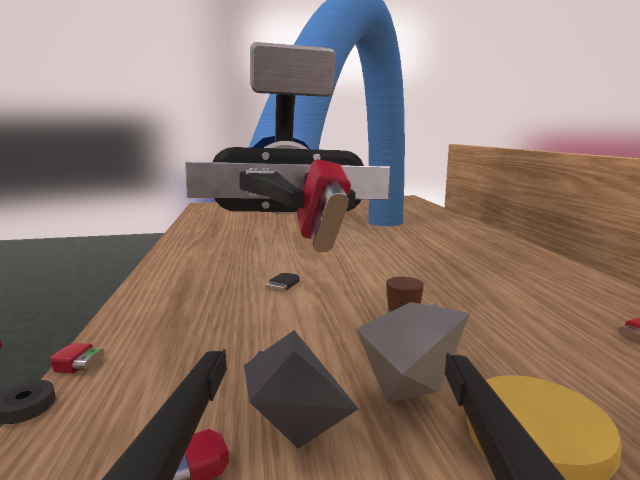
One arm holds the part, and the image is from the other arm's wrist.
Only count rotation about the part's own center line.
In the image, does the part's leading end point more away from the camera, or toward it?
Toward

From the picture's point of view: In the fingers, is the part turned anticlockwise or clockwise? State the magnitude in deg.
Clockwise, 11.8 degrees
